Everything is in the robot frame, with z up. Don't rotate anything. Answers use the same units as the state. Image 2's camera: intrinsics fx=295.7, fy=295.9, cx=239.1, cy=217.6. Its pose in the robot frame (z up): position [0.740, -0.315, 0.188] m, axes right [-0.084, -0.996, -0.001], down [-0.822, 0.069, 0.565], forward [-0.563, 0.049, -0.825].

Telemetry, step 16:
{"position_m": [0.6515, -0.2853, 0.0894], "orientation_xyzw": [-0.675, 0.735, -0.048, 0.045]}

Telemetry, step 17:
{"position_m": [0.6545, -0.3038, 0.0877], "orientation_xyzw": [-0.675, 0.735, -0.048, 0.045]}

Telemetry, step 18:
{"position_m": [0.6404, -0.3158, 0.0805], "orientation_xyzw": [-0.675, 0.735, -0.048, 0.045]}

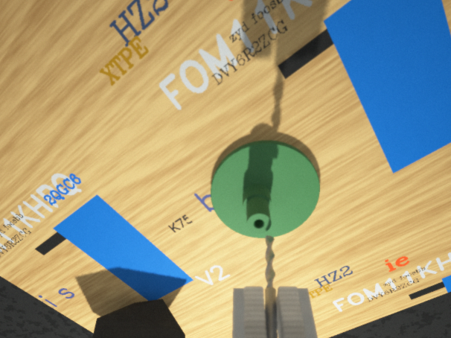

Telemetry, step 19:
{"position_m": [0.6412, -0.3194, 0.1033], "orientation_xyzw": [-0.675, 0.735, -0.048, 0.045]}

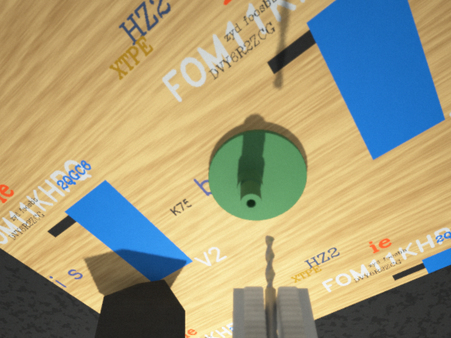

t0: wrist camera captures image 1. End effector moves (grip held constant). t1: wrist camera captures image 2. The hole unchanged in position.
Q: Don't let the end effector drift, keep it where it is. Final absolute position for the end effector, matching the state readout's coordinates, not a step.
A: [0.6412, -0.3194, 0.1033]
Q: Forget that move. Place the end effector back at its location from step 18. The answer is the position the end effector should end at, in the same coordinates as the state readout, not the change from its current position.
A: [0.6404, -0.3158, 0.0805]
